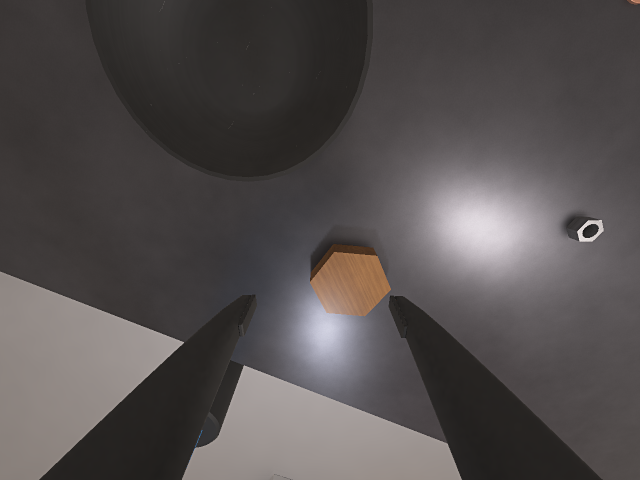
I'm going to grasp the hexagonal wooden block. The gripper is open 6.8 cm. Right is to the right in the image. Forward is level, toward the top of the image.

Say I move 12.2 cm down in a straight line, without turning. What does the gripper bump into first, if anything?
The table
